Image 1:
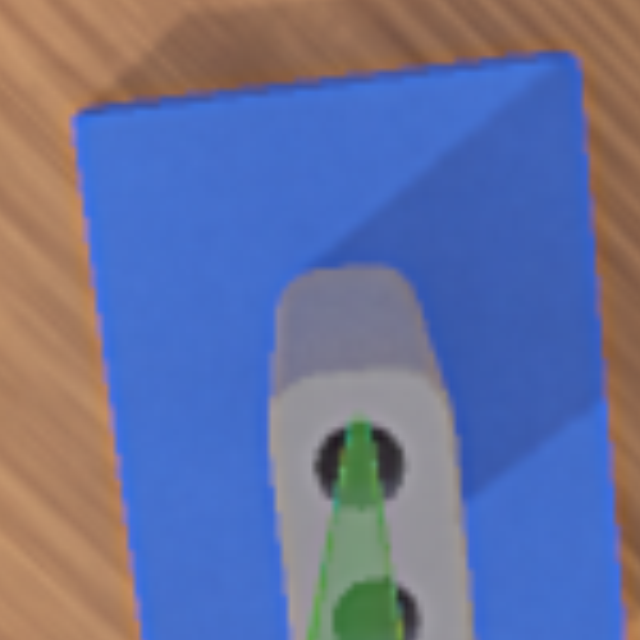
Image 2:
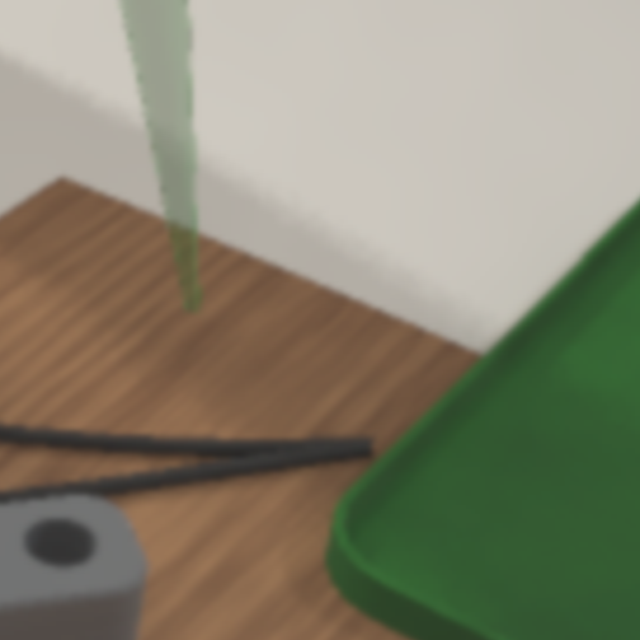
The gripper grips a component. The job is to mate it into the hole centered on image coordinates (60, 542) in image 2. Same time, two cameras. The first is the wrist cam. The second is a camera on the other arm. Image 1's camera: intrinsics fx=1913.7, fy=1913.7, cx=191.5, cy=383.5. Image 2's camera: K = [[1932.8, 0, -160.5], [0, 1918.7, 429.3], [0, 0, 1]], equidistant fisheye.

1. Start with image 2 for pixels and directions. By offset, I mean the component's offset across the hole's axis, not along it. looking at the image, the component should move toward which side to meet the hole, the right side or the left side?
the left side
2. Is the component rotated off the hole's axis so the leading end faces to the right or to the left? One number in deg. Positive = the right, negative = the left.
12
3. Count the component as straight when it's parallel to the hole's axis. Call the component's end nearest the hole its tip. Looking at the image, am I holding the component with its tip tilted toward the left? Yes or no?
No
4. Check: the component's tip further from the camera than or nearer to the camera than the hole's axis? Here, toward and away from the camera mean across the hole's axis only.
further
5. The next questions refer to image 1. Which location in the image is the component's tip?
[359, 422]
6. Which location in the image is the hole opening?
[360, 467]
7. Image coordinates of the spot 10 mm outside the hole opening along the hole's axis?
[362, 490]
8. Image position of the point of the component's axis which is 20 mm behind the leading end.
[357, 520]
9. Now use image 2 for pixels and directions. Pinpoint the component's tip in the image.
[192, 310]
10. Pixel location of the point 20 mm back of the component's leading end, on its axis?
[177, 181]
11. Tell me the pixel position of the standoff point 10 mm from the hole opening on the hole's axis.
[65, 488]
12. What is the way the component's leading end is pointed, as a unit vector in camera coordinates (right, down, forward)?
[0.20, 0.79, 0.59]
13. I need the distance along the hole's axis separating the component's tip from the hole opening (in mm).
39
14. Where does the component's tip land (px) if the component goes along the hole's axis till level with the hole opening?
[161, 531]
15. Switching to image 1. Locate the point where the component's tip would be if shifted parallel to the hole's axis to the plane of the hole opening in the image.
[350, 341]
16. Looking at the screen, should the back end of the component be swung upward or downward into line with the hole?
upward
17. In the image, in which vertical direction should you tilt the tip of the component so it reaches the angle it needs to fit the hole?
Down
